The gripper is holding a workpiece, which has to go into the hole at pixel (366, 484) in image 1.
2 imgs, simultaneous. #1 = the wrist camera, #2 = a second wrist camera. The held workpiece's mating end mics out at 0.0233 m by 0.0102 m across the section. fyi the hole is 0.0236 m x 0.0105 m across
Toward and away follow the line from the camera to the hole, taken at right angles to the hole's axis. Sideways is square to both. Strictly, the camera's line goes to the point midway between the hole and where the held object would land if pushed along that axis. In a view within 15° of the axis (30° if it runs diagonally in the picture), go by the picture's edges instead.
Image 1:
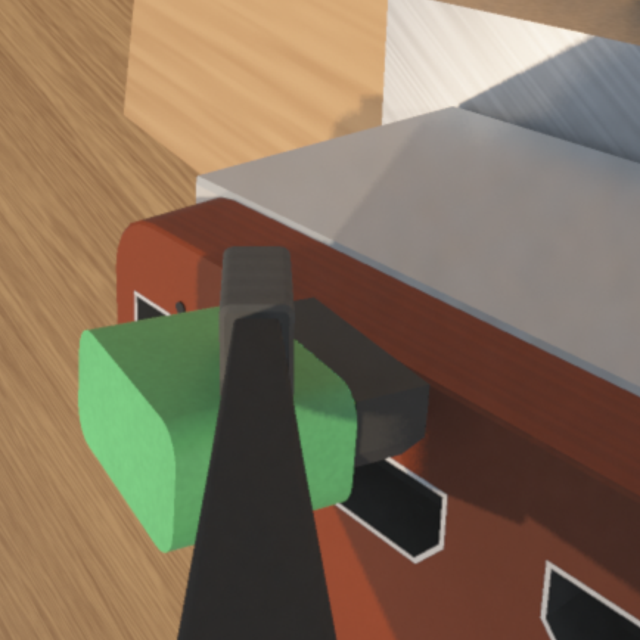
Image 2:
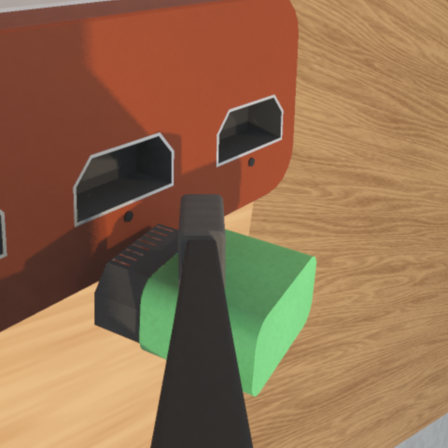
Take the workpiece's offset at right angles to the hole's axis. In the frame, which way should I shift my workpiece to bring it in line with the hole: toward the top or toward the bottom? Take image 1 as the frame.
bottom

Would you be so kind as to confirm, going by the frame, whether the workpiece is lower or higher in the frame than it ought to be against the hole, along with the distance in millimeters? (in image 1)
Higher, 10.7 mm

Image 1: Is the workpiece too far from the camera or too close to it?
Too close to the camera, by 12.7 mm.

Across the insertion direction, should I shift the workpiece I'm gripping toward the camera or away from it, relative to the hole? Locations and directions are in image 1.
I should shift it away from the camera.

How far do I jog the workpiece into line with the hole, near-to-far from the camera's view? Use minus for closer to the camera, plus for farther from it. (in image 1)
+12.7 mm

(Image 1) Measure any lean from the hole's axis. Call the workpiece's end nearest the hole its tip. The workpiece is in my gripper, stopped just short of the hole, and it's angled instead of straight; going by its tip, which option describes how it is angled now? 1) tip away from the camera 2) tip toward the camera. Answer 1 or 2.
2

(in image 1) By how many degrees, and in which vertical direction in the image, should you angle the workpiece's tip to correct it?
10° up

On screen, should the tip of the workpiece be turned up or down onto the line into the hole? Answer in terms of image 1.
up

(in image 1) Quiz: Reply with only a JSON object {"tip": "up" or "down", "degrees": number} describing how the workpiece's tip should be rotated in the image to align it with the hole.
{"tip": "up", "degrees": 10}
